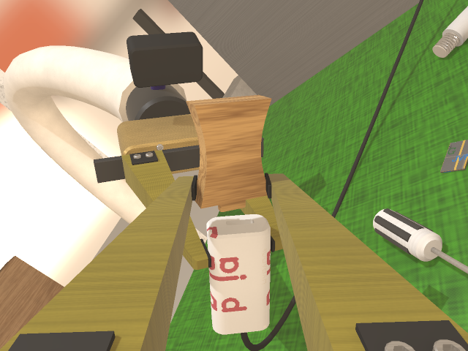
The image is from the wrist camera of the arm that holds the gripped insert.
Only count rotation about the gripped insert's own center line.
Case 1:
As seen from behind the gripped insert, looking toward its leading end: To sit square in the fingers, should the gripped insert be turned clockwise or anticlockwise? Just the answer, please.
Clockwise
